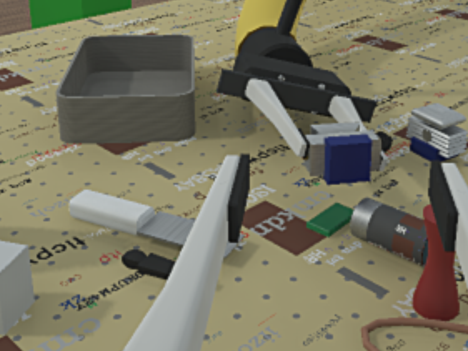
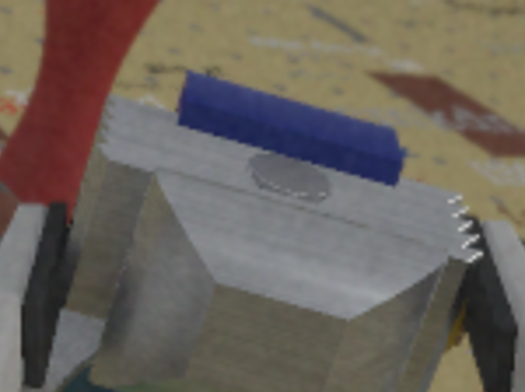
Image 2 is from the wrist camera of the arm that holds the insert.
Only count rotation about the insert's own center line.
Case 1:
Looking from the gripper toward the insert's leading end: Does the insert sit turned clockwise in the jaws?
Yes

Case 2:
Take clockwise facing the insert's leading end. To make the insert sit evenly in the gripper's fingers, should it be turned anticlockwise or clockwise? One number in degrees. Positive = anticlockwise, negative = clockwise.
-15

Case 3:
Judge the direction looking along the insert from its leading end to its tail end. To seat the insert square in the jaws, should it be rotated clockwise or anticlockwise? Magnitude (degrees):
15 degrees clockwise

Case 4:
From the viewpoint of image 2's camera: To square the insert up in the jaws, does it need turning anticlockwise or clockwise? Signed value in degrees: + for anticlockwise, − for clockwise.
15

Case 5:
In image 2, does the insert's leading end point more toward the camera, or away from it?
Away
